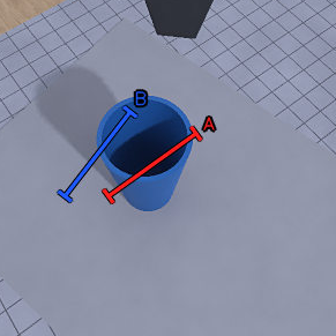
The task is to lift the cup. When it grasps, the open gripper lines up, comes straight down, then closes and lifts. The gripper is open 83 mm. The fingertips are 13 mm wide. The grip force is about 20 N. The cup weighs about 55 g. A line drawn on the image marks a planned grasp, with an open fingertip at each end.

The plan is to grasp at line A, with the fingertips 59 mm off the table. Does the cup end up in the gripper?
Yes
